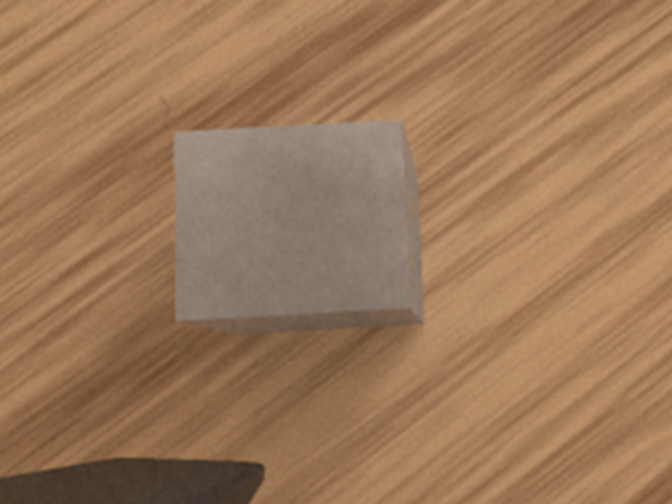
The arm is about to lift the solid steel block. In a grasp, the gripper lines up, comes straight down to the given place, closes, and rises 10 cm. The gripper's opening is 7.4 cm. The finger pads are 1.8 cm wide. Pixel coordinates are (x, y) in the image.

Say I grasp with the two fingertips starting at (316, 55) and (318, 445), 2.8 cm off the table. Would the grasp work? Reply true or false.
true
